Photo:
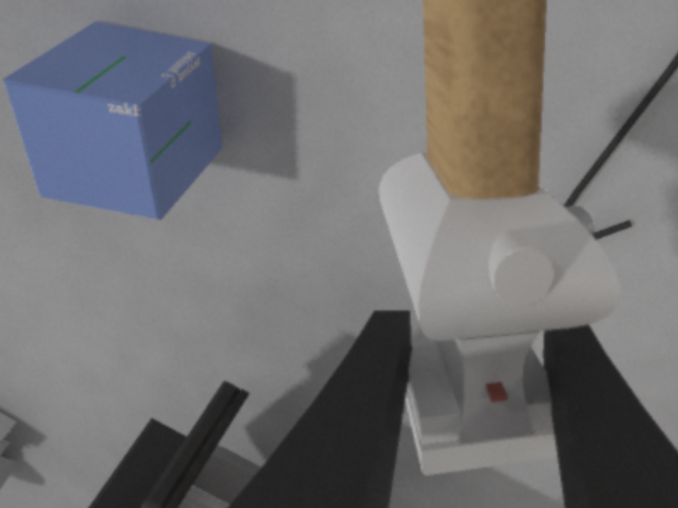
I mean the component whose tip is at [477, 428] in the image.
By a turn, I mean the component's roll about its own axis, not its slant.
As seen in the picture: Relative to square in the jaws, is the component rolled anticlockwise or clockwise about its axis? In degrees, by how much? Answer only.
12° anticlockwise
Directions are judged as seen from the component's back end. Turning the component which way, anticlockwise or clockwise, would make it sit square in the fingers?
clockwise
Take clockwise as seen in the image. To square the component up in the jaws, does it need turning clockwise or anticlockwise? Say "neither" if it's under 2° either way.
clockwise
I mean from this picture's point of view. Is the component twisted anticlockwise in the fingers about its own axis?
yes
